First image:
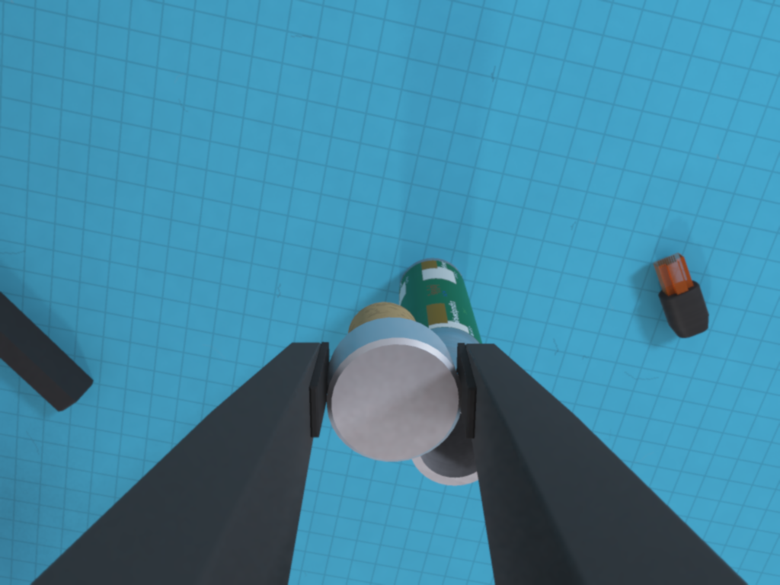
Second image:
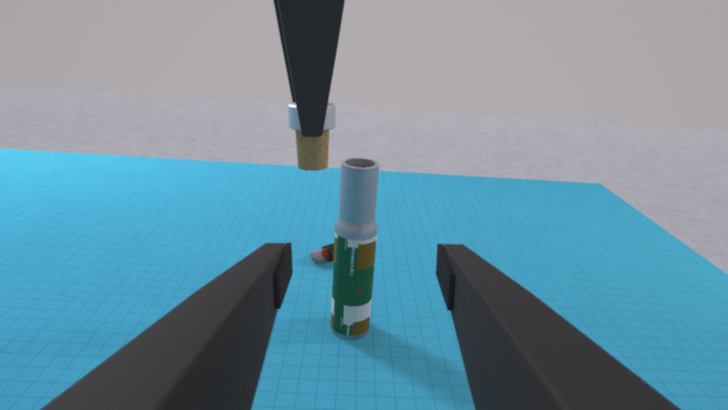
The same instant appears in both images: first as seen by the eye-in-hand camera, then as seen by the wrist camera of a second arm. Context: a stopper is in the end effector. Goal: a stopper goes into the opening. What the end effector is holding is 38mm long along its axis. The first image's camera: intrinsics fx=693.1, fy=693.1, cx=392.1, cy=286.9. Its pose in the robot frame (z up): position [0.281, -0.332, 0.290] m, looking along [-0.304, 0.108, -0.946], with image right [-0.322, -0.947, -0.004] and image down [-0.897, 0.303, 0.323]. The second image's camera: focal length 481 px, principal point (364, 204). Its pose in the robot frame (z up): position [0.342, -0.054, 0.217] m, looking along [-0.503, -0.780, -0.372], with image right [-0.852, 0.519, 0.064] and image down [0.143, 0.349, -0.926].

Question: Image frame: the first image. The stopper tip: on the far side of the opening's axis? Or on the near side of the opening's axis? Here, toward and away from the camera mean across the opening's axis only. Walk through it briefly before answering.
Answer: The first image: tip at (383, 335), opening at (455, 445)
The second image: tip at (312, 167), opening at (360, 162)
Let g be the gap along the axis, d the offset away from the first image's camera, and s the offset to the right in the first image
s ≈ -16.9 mm
In the first image it looks -29.4 mm out along the axis: 0.53 g + 0.84 d + 0.07 s = -29.4
In the second image it looks -4.5 mm out along the axis: 0.96 g + 0.09 d + 0.28 s = -4.5
Solving: g = 3.6 mm, d = -35.9 mm
Answer: near side

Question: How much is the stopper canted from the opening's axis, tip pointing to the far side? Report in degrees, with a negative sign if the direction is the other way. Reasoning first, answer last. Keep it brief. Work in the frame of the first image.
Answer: Tip at (383, 335)
30 mm back along its center line: (392, 386)
If it were straight, that would be at (381, 390)
The difference has a component of 2.8 px to the near side
At about 4.22 px/mm, that's 2.8 / 4.22 = 0.7 mm
Its tail end leans asin(0.7 / 30) = 1° that way, so its tip points to the far side
Answer: 1

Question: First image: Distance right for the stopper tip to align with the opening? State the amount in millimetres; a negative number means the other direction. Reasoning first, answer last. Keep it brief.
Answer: Tip at (383, 335), opening at (455, 445)
Gap along the axis ≈ 3.6 mm
Pushed straight in, it lands at (383, 330)
Its miss has a component of 63.4 px left
Scale that way ≈ 3.75 px/mm
Offset = 63.4 / 3.75 = 16.9 mm
Answer: 16.9

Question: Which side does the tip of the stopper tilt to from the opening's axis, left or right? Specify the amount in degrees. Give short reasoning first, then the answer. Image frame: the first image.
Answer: Tip at (383, 335)
30 mm back along its center line: (392, 386)
If it were straight, that would be at (381, 390)
The difference has a component of 11.8 px right
At about 4.69 px/mm, that's 11.8 / 4.69 = 2.5 mm
Its tail end leans asin(2.5 / 30) = 5° that way, so its tip points left
Answer: 5° left
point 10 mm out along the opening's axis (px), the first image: (458, 466)
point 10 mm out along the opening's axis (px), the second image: (361, 148)
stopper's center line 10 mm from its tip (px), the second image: (312, 151)
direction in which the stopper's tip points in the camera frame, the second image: [-0.02, 0.95, 0.30]
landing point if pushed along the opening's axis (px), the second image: (312, 172)

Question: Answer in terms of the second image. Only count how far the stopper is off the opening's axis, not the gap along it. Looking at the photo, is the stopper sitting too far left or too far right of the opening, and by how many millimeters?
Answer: Too far left, 30.1 mm

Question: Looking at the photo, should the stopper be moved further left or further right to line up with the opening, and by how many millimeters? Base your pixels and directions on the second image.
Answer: Further right, 30.1 mm
